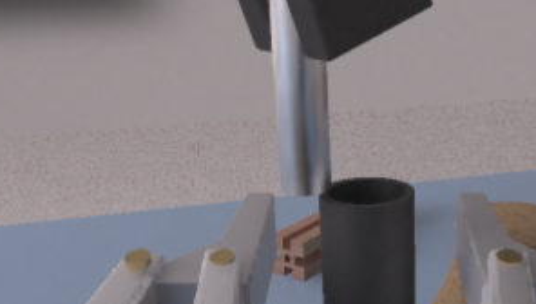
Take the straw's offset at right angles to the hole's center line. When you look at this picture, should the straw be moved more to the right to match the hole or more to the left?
right

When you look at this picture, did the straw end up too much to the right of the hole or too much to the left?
left

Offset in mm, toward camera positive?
3 mm
